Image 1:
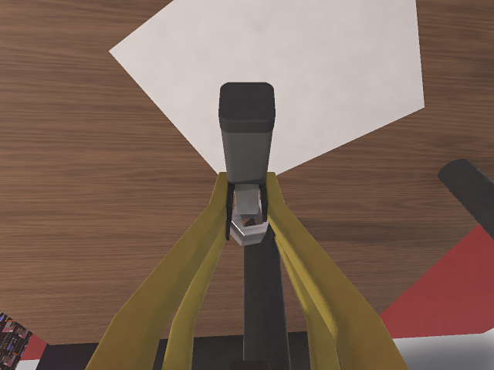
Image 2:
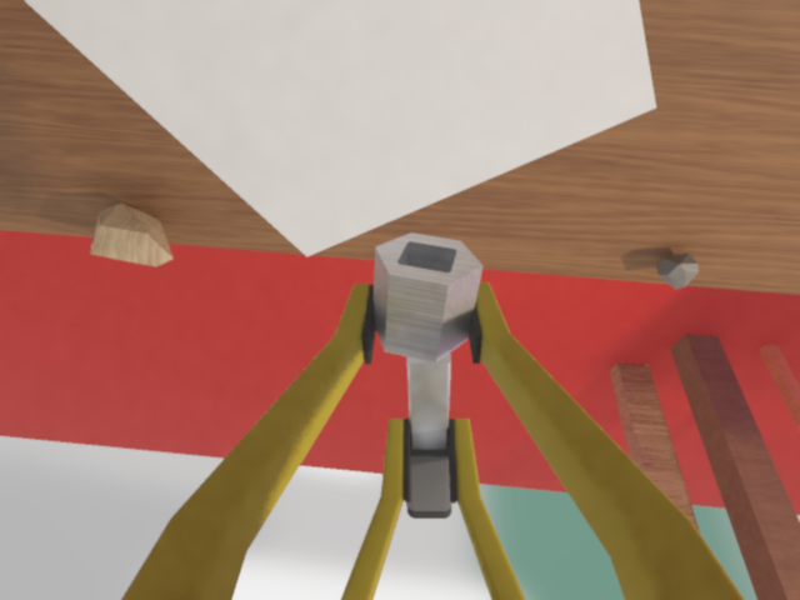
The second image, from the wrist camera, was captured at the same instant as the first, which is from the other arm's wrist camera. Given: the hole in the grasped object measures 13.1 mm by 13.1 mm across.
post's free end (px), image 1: (247,204)
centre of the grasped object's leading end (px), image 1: (251,215)
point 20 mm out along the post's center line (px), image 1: (247,216)
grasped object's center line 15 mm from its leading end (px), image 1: (248,223)
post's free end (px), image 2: (428,348)
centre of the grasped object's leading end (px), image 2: (419,330)
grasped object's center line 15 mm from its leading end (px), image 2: (424,285)
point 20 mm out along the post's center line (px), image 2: (428,292)
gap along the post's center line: 9.5 mm
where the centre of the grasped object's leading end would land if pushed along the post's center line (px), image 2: (419,356)
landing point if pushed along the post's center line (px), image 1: (251,209)
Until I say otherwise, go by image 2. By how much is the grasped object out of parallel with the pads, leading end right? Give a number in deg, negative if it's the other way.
-6
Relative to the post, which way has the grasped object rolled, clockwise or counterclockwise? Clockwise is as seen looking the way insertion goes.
clockwise
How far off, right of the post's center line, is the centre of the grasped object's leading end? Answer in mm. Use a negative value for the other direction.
-2.6
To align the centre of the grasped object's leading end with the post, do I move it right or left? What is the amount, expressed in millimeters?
2.6 mm right
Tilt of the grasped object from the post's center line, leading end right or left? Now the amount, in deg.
6° left
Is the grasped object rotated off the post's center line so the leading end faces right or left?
left
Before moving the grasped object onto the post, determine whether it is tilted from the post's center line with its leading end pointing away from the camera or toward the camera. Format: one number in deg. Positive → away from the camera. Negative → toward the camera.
0
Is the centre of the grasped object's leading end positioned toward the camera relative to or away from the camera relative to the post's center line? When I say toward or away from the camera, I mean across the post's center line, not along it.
toward
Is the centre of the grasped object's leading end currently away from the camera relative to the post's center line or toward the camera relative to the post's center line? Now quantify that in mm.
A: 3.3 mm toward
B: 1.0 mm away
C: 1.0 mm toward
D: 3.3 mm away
A
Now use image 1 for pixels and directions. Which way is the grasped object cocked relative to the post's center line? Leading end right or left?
right
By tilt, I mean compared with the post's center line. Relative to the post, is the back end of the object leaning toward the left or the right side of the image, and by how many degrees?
Toward the left side, 6 degrees
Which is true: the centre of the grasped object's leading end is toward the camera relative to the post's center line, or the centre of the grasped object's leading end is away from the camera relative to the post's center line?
toward
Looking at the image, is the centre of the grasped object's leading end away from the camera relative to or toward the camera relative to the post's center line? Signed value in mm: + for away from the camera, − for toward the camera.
-3.3
